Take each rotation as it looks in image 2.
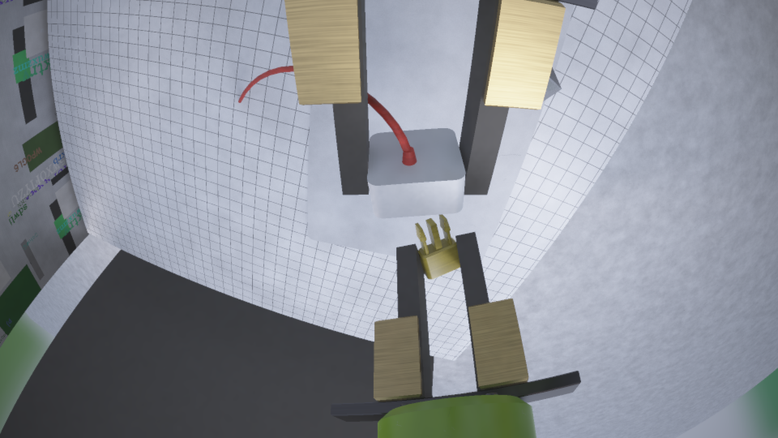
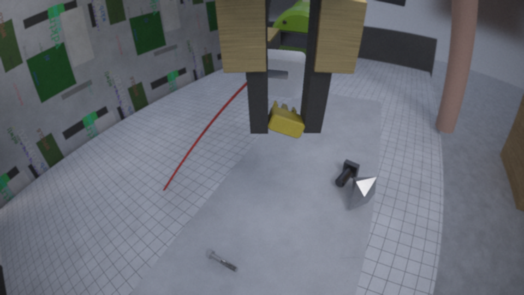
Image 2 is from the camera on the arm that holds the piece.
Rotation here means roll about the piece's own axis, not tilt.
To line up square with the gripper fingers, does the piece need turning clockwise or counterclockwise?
counterclockwise
